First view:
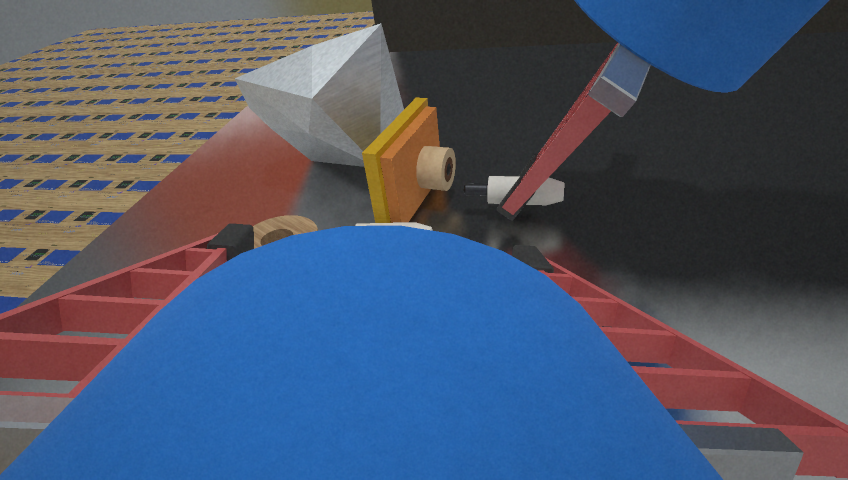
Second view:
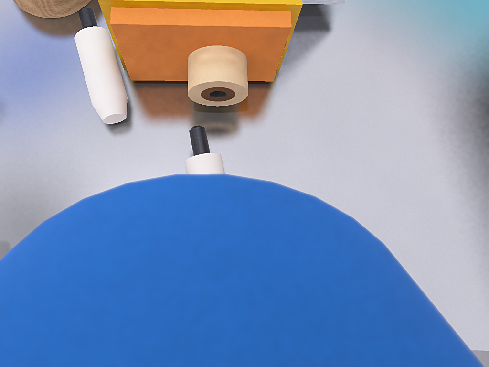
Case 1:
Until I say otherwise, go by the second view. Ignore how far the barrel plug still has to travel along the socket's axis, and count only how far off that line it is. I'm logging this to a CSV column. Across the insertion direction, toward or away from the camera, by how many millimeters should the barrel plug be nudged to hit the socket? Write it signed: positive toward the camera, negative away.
4.9

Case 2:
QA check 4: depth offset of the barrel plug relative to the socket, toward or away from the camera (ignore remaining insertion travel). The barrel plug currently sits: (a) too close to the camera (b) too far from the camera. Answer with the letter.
b

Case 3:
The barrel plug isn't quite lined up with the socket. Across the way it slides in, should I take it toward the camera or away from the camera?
toward

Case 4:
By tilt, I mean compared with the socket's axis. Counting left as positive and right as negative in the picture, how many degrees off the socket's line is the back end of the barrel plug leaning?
-10°

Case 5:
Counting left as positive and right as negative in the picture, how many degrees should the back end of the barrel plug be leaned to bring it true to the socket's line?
10°

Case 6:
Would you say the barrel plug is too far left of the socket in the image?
Yes

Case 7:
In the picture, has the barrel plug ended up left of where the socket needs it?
Yes
